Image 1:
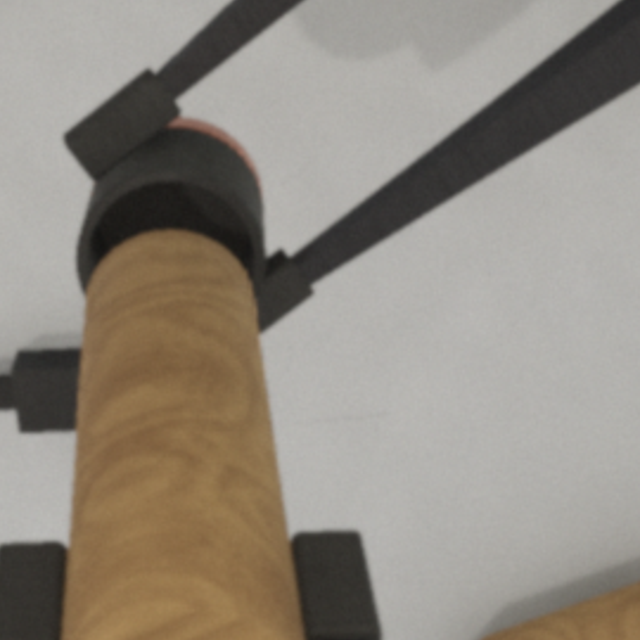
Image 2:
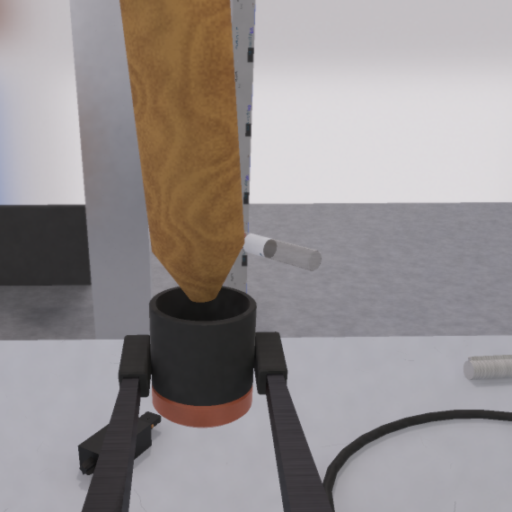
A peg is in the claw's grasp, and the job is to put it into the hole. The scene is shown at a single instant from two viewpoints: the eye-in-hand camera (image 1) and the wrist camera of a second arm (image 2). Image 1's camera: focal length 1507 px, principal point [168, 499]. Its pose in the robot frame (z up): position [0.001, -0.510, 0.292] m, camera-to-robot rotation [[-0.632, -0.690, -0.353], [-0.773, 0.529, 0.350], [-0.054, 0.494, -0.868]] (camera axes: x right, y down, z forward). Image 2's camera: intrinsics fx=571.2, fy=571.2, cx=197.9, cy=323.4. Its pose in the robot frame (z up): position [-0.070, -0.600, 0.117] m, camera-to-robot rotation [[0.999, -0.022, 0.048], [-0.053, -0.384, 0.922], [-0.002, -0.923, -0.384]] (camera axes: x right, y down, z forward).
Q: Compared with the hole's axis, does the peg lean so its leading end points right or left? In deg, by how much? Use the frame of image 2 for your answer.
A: 5° right

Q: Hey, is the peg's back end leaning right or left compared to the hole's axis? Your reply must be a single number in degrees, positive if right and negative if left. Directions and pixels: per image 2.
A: -5

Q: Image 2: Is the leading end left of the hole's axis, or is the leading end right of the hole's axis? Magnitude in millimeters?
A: 0 mm

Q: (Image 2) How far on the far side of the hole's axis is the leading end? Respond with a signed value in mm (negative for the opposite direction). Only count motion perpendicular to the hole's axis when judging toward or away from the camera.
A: 0
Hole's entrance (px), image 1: [170, 263]
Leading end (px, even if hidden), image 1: [168, 267]
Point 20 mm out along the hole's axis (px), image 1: [165, 308]
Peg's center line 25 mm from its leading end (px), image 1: [170, 336]
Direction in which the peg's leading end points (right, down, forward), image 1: [-0.02, -0.55, 0.84]
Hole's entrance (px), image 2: [202, 302]
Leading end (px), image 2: [203, 297]
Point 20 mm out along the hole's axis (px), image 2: [203, 235]
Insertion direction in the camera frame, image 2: [0.00, 0.91, 0.40]
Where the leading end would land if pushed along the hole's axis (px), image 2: [203, 301]
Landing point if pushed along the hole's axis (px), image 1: [168, 264]
